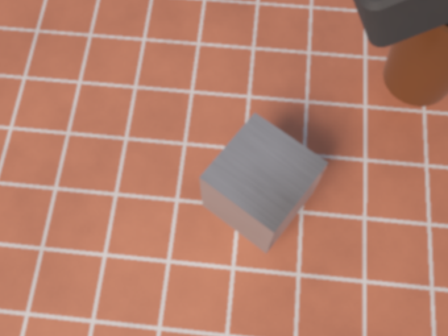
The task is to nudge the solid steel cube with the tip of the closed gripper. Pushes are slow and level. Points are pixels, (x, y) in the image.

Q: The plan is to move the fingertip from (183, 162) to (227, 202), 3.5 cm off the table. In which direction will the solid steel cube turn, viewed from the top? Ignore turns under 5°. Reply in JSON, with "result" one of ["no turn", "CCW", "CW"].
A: {"result": "CCW"}
